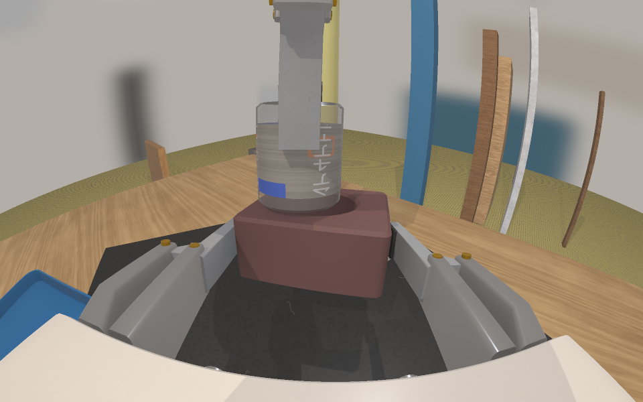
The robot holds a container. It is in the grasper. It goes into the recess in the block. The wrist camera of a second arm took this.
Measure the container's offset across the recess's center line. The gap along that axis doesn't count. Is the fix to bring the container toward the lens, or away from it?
Away from the lens, 8.3 mm.
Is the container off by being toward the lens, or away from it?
Toward the lens, 8.3 mm.
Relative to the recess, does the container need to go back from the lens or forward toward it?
Back from the lens, 8.3 mm.
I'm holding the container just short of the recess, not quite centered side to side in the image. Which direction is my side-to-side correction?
Rightward.
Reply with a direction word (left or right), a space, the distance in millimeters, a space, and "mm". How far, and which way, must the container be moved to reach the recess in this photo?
right 10.7 mm
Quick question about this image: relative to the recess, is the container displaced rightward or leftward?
It's displaced leftward.
